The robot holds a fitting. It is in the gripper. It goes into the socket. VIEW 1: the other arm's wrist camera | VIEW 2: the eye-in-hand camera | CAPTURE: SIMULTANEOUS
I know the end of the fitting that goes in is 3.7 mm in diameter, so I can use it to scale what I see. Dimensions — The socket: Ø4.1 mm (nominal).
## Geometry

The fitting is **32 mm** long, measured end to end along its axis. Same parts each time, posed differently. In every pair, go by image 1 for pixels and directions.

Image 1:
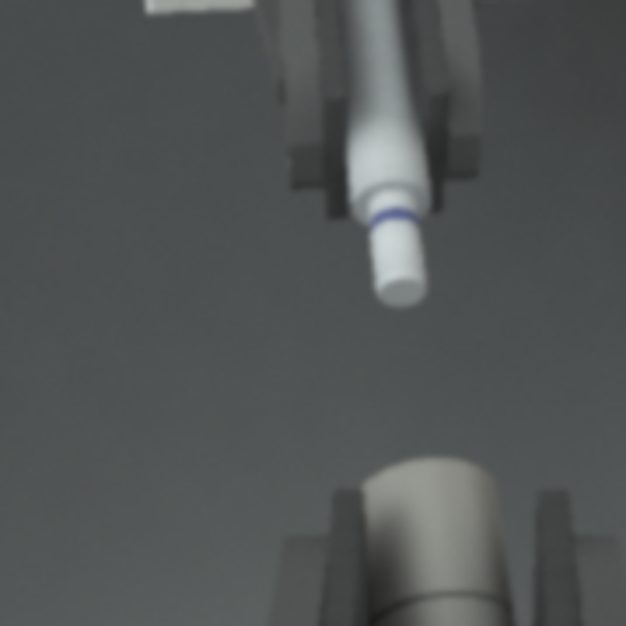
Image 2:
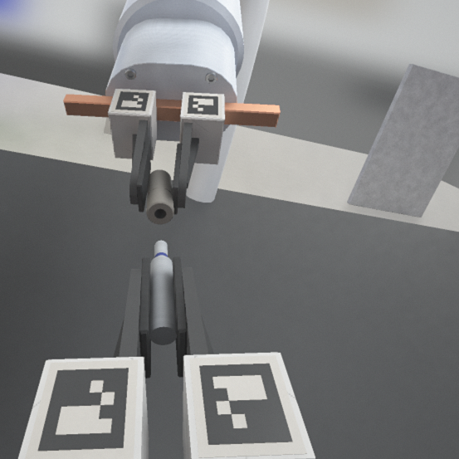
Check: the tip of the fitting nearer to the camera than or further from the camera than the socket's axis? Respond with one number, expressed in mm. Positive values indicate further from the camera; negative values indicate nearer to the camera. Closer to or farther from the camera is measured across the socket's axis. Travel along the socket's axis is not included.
0.0

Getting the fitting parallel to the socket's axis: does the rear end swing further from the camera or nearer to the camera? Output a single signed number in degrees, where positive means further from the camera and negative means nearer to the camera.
0

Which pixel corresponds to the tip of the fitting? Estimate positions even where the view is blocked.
(401, 292)

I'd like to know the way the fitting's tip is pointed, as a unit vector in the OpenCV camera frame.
[0.12, 0.72, -0.68]

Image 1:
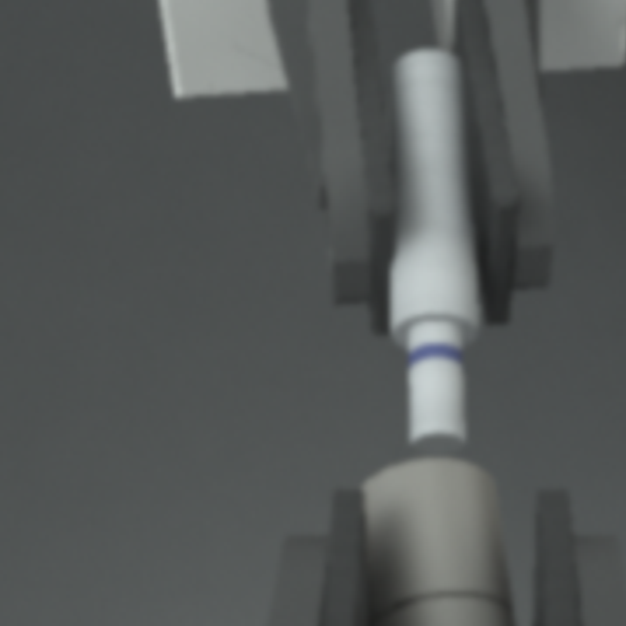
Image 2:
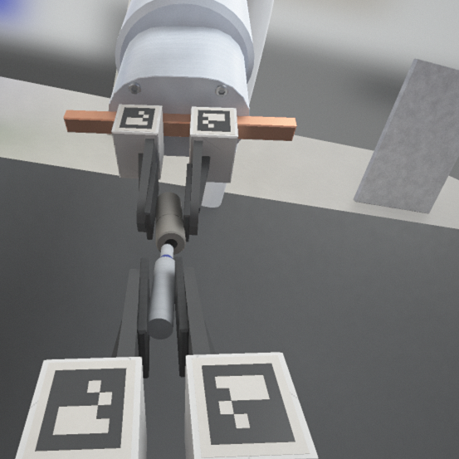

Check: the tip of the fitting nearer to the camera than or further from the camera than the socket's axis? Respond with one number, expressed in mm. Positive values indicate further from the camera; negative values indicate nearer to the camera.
-0.6

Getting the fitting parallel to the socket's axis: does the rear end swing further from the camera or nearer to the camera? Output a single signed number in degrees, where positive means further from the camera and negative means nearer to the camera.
6

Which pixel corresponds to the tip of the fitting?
(437, 443)

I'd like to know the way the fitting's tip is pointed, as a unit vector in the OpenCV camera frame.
[0.03, 0.80, -0.60]

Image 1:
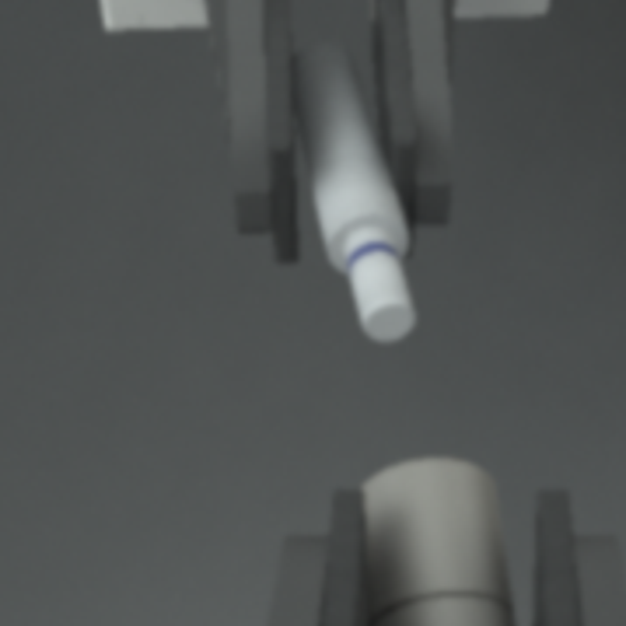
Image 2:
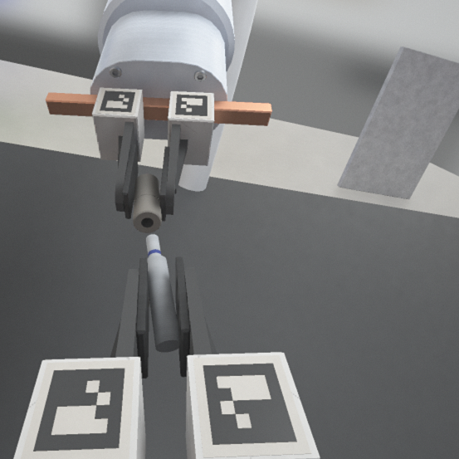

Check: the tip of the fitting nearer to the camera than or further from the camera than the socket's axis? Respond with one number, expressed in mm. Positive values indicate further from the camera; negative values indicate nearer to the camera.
-3.3

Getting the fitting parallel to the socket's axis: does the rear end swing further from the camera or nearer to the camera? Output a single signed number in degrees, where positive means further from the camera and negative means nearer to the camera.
-10

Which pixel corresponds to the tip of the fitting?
(389, 322)

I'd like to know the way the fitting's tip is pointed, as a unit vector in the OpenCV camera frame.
[0.22, 0.57, -0.79]

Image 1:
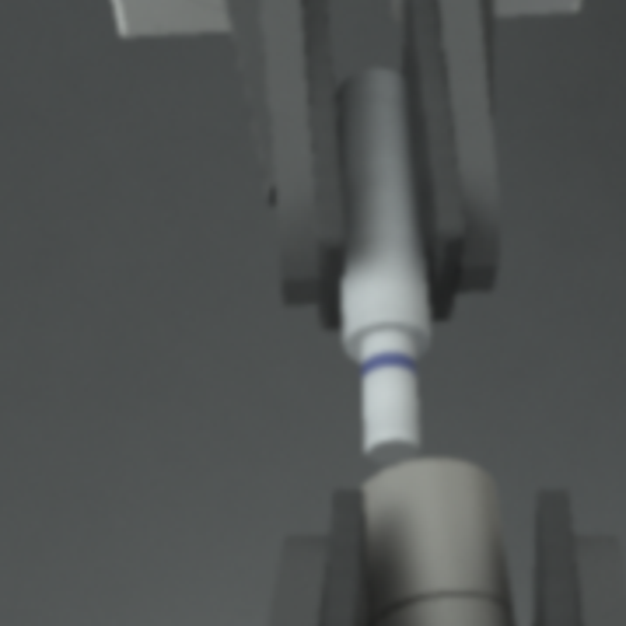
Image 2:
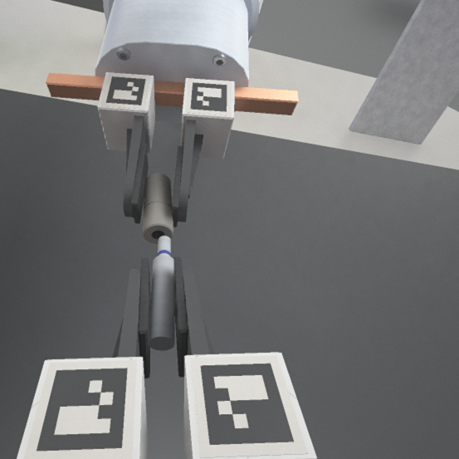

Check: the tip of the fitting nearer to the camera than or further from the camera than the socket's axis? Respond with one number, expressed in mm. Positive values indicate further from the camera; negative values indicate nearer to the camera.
-1.0

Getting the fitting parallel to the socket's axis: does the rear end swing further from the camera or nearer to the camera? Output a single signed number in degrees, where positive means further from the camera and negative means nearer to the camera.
3

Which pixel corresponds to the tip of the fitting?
(393, 451)

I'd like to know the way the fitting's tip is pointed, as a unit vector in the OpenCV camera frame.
[0.07, 0.76, -0.64]
